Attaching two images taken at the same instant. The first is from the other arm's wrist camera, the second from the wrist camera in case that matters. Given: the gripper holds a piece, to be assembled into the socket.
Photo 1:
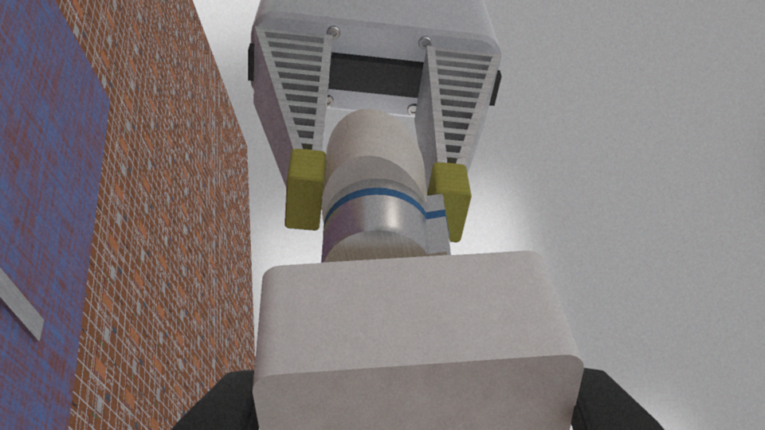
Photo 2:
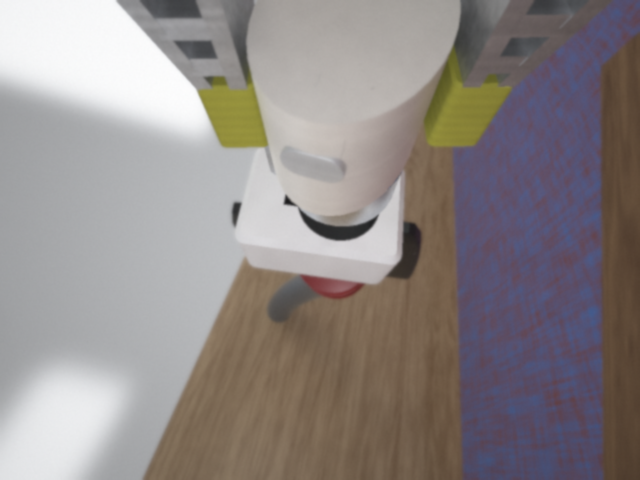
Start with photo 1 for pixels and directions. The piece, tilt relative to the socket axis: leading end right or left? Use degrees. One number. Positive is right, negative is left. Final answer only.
-3
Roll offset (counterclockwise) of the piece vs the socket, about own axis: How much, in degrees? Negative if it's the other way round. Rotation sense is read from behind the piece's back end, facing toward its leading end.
-10
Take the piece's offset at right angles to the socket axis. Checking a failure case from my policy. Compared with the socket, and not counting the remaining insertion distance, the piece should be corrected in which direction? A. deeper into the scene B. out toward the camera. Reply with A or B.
B
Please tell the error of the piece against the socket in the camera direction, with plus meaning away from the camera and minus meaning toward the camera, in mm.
+7.1 mm
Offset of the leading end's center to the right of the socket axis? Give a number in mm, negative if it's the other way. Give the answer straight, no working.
0.8
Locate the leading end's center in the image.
[377, 272]
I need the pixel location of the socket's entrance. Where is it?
[379, 324]
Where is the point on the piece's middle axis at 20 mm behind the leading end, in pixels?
[376, 224]
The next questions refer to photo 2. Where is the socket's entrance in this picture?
[339, 202]
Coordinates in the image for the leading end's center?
[341, 180]
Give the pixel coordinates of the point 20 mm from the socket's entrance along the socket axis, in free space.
[345, 171]
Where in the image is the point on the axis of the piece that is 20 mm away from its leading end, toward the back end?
[345, 131]
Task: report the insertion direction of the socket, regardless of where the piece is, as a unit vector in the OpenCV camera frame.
[-0.05, 0.37, 0.93]
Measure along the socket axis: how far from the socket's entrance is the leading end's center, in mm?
25.5 mm
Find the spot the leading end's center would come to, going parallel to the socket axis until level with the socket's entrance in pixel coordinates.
[333, 219]
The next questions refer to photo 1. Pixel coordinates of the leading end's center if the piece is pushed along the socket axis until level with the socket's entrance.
[384, 345]
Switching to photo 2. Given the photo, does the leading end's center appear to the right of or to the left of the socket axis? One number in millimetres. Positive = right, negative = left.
-0.7
